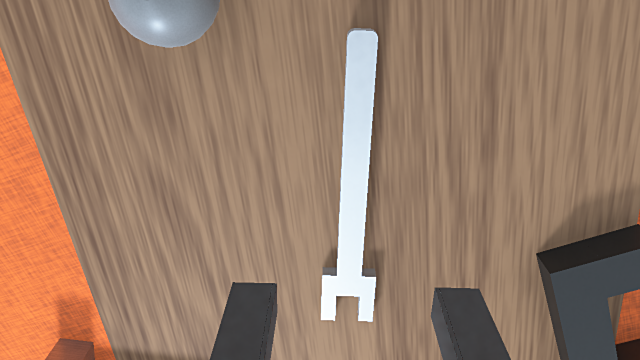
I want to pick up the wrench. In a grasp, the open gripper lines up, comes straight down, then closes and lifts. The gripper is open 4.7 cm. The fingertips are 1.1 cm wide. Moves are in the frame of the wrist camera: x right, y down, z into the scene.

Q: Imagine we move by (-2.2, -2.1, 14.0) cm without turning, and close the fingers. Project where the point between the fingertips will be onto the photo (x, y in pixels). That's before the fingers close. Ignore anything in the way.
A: (300, 205)

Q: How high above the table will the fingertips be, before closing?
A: 0.5 cm

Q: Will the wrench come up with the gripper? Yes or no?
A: No

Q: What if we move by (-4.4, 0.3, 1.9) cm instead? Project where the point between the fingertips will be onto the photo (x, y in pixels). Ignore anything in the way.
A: (222, 294)
